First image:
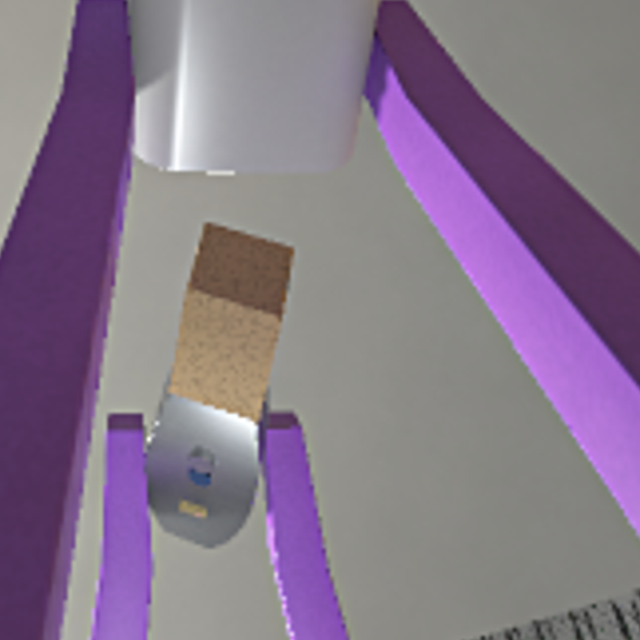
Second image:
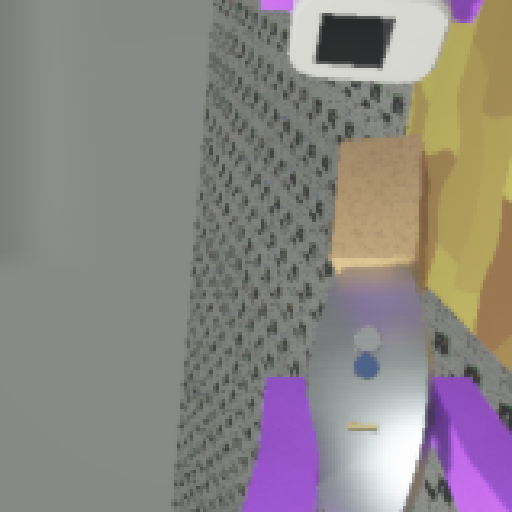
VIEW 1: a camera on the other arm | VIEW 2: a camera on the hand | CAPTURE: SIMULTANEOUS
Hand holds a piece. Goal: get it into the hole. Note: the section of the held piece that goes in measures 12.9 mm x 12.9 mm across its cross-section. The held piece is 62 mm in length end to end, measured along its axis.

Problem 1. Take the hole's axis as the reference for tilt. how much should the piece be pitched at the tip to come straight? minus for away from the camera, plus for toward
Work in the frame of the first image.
-2°

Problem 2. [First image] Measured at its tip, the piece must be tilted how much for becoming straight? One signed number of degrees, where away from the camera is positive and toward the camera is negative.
+2°

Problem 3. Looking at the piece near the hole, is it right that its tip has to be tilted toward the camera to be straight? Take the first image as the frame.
No

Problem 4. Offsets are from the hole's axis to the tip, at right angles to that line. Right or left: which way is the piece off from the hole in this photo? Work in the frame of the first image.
It's off to the right.

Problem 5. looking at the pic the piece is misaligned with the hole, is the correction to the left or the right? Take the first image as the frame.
to the left

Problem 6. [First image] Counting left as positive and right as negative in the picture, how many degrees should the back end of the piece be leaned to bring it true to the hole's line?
-3°

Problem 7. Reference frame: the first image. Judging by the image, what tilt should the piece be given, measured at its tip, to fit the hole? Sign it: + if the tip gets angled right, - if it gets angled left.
-3°

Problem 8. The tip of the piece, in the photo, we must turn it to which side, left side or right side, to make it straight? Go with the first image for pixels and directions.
left
